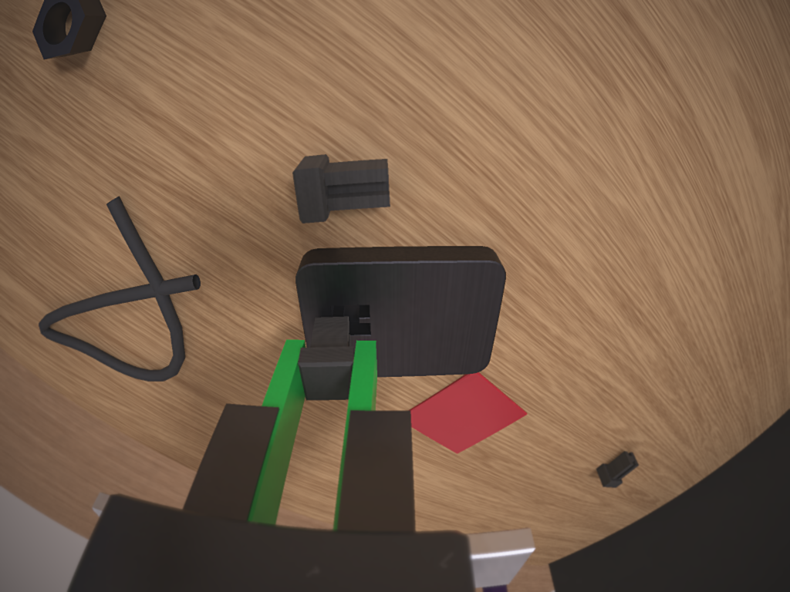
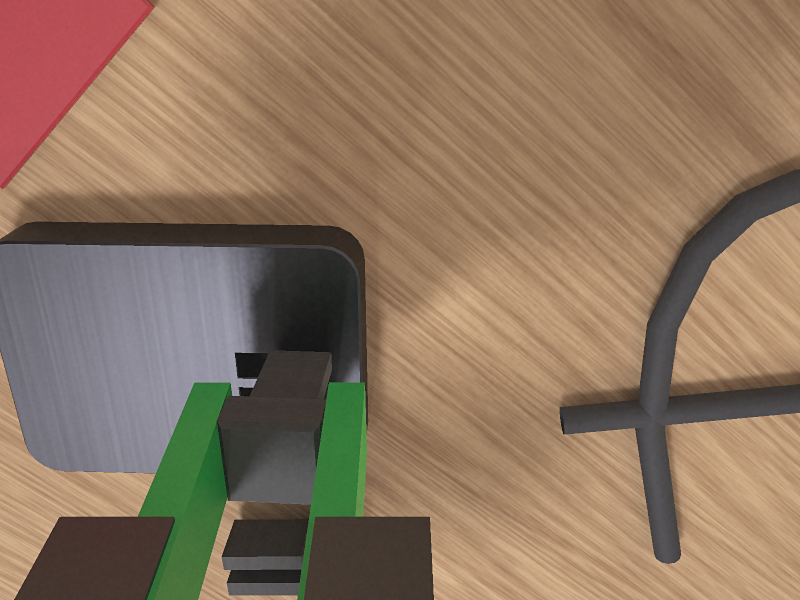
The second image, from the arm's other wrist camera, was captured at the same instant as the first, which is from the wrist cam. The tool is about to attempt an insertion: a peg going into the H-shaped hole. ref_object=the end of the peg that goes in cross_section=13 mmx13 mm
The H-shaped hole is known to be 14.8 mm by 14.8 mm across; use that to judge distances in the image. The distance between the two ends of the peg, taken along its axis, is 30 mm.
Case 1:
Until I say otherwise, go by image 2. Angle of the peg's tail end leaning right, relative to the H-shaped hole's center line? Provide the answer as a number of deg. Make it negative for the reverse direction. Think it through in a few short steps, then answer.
Tip at (302, 377)
20 mm back along its center line: (282, 434)
If it were straight, that would be at (285, 432)
The difference has a component of 2.2 px left
At about 5.27 px/mm, that's 2.2 / 5.27 = 0.4 mm
Its tail end leans asin(0.4 / 20) = 1° that way, so its tip points right
So: -1
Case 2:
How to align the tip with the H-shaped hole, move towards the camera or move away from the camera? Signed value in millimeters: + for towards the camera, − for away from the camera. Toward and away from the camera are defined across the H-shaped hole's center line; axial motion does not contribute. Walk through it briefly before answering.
Image 2: tip at (302, 377), H-shaped hole at (272, 383)
Image 1: tip at (333, 330), H-shaped hole at (351, 321)
Let g be the gap along the axis, d the offset away from image 2's camera, and s the offset to the right in image 2
s ≈ 5.7 mm
In image 2 it looks -3.4 mm out along the axis: 0.56 g + 0.83 d - 0.03 s = -3.4
In image 1 it looks 4.3 mm out along the axis: 0.61 g - 0.77 d - 0.16 s = 4.3
Solving: g = 2.0 mm, d = -5.2 mm
So: -5.2
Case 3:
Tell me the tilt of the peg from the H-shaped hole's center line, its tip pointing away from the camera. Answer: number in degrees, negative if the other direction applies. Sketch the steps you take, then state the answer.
If it were straight, the peg would be seen about 33° from end-on
It's seen about 35° from end-on
Its tail end leans 35 - 33 = 2° away from the camera, so its tip points towards the camera
So: -2
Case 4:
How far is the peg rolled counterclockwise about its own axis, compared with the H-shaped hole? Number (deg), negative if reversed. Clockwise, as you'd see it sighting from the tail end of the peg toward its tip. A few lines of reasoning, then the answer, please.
Across its tip, its midline runs from (272, 376) to (332, 378)
Matched to the H-shaped hole, that would run from (272, 376) to (332, 378)
So it's rolled about 0°
So: 0
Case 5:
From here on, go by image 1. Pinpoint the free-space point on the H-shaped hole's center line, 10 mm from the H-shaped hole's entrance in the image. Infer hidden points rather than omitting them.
(349, 337)
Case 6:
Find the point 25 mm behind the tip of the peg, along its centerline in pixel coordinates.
(329, 374)
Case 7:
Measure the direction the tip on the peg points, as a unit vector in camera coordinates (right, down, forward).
[-0.07, -0.54, 0.84]
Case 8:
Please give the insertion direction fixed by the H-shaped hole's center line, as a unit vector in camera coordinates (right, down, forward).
[-0.04, -0.56, 0.83]
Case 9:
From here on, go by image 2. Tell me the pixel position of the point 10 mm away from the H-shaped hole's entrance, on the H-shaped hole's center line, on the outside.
(262, 409)
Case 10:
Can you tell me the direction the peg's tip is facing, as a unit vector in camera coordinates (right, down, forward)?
[0.07, -0.44, 0.89]
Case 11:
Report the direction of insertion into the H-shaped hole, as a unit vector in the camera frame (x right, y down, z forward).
[0.04, -0.42, 0.90]
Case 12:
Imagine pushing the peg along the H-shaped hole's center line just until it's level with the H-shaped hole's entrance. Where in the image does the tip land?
(303, 372)
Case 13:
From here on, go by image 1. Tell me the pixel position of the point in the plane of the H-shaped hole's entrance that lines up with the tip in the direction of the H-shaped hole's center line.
(333, 327)
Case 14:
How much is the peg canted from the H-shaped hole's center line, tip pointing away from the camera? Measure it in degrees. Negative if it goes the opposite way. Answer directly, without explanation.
2
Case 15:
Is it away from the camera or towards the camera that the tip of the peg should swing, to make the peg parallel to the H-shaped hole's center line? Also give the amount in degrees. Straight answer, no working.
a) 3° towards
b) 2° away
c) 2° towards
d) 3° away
c
